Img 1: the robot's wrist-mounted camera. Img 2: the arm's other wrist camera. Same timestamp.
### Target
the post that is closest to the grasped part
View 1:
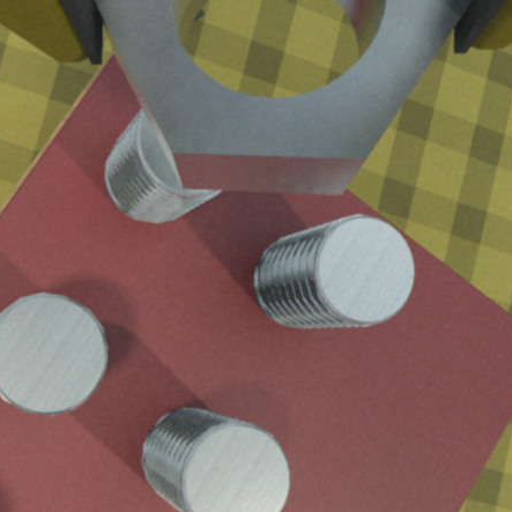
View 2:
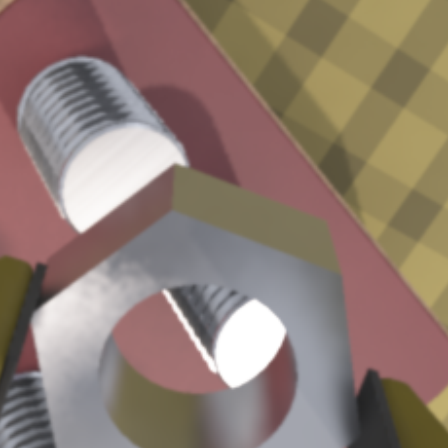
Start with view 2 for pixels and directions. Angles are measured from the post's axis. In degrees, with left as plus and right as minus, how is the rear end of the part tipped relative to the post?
+18°
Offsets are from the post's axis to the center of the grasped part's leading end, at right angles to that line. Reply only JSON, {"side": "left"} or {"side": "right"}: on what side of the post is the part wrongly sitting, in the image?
{"side": "left"}
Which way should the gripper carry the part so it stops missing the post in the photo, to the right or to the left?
It should carry it to the right.
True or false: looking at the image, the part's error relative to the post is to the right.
False
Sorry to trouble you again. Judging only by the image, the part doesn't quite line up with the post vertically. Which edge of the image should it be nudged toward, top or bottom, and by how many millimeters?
Bottom, 1 mm
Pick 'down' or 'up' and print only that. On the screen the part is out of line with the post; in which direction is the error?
up
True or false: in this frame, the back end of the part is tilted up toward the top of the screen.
True
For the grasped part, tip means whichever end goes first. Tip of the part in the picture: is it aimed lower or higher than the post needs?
lower
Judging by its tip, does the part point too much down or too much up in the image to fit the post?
down
